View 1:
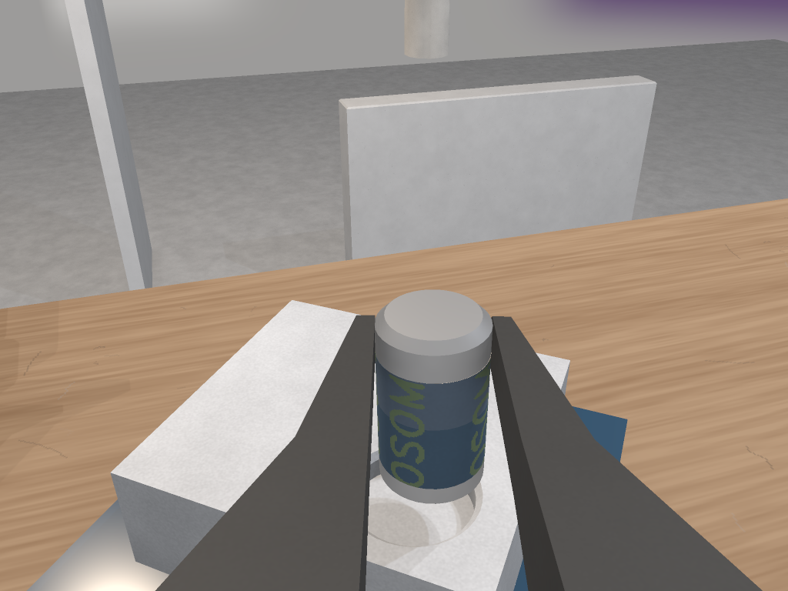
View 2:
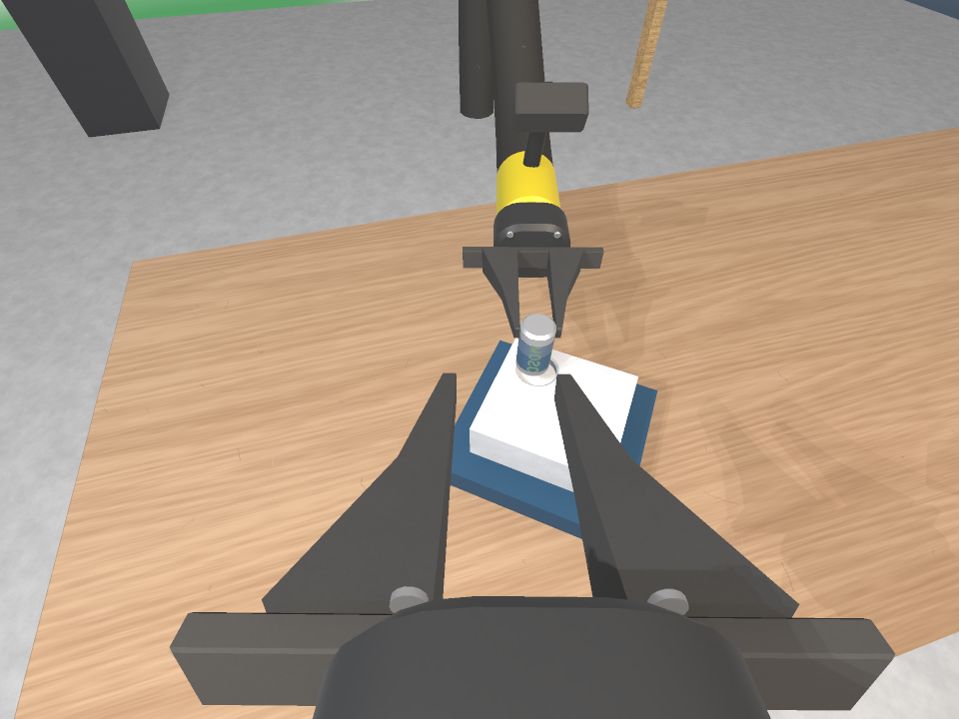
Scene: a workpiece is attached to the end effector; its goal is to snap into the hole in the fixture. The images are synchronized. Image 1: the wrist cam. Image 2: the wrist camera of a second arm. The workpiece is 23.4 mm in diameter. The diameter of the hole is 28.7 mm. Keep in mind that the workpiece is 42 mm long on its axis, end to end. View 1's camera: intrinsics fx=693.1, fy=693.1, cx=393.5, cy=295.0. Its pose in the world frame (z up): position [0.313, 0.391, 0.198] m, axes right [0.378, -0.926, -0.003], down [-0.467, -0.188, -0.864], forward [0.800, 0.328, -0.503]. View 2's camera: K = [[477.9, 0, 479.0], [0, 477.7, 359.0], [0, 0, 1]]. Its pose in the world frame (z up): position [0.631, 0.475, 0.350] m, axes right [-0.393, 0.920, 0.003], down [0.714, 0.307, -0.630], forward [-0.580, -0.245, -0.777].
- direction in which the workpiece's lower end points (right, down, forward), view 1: [0.02, 0.87, 0.49]
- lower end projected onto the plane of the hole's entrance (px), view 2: (531, 369)
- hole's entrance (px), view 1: (413, 490)
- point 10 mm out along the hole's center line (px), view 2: (538, 359)
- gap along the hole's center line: 5.4 mm
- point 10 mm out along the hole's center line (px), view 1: (413, 458)
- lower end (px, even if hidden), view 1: (431, 471)
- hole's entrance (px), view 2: (537, 368)
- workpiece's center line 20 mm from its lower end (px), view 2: (535, 346)
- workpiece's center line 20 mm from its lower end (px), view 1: (432, 400)

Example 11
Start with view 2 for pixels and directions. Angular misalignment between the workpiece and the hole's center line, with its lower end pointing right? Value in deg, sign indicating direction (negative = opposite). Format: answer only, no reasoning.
-1

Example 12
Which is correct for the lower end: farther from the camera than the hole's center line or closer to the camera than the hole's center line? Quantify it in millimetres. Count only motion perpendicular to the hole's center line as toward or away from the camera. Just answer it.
1.4 mm closer

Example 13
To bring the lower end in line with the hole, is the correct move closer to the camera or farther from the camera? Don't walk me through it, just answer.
farther
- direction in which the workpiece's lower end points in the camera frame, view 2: [-0.02, 0.62, 0.78]
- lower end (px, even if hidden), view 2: (532, 364)
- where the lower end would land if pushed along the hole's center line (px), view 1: (430, 488)
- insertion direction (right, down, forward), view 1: [0.00, 0.86, 0.50]

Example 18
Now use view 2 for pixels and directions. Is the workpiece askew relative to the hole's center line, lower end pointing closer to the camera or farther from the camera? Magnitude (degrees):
0 degrees
